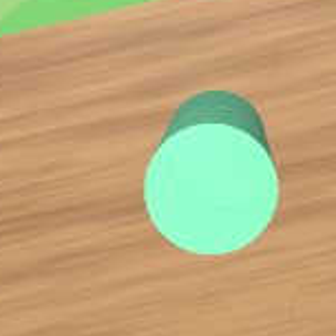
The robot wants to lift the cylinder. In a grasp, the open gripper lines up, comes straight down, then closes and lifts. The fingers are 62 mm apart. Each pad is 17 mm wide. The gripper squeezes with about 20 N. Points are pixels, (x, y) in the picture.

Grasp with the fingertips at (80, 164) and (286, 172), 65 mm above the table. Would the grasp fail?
No.
